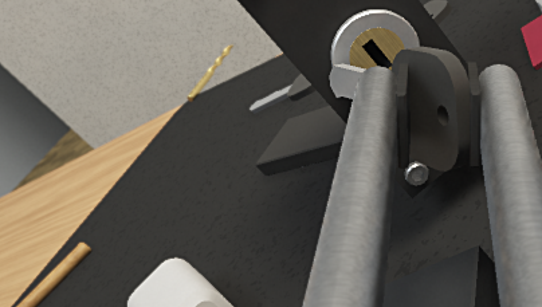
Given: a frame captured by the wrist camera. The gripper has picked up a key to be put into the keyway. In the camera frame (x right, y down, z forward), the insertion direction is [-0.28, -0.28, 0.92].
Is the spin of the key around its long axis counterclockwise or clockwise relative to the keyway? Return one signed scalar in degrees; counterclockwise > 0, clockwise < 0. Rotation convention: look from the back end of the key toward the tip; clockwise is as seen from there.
-35
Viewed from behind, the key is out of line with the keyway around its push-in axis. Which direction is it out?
Clockwise
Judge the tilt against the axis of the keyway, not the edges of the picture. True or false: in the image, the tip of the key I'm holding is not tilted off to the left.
False
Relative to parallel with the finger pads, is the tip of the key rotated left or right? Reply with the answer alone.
left
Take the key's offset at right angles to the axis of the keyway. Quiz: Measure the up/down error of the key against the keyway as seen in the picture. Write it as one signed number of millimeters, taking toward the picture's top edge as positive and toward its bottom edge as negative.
-5.3 mm
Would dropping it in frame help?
No
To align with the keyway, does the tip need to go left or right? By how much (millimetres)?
right, 11.3 mm
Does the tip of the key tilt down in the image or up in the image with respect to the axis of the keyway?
down
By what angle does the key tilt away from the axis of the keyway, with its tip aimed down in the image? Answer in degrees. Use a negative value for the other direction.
6
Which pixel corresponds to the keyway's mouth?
[377, 55]
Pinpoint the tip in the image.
[334, 80]
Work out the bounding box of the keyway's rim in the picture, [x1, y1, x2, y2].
[361, 38, 393, 72]
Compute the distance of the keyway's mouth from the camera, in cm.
19.0 cm
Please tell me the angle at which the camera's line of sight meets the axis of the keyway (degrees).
19 degrees
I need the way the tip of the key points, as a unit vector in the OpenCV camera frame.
[-0.55, -0.13, 0.82]
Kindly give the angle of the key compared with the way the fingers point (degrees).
36 degrees
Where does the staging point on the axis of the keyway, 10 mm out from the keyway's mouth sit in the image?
[386, 65]
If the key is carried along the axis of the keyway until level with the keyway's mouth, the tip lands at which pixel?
[334, 79]
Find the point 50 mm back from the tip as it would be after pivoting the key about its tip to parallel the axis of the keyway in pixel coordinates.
[376, 151]
